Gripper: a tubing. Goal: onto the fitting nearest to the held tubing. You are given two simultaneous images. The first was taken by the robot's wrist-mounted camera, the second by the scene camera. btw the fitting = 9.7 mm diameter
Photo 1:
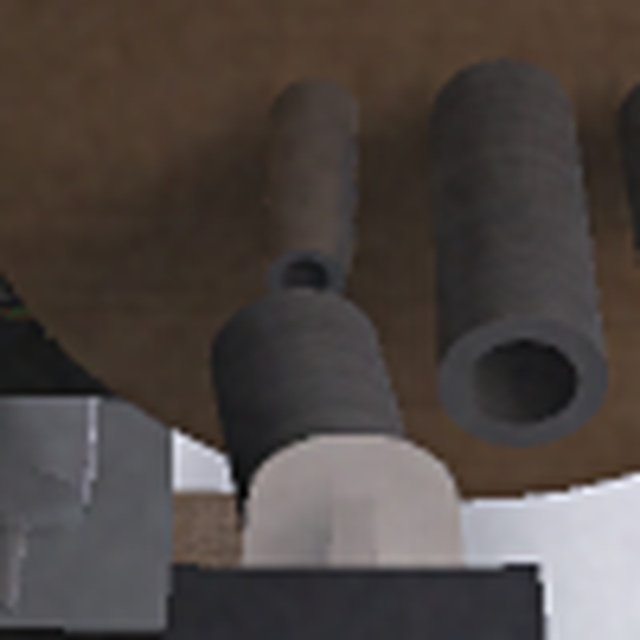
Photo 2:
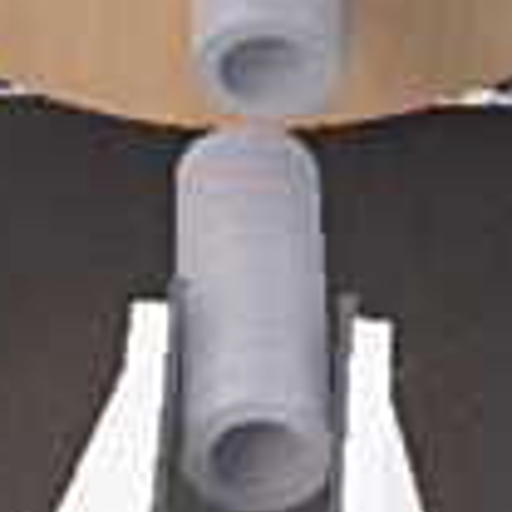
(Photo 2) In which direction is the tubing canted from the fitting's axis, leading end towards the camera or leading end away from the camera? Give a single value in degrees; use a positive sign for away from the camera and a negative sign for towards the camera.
11.1
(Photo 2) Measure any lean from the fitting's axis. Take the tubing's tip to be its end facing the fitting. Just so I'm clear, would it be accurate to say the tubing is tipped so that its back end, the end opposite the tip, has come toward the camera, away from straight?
Yes
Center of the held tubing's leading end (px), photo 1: (292, 354)
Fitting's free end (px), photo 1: (305, 279)
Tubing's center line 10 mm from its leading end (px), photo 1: (310, 426)
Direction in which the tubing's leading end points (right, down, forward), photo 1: [-0.18, -0.65, 0.74]
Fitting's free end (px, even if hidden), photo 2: (254, 88)
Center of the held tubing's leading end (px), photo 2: (247, 179)
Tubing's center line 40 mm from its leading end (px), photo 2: (257, 428)
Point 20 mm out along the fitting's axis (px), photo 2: (255, 229)
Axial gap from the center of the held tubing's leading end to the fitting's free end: 12.4 mm
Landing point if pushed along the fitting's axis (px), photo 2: (246, 92)
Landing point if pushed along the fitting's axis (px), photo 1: (297, 272)
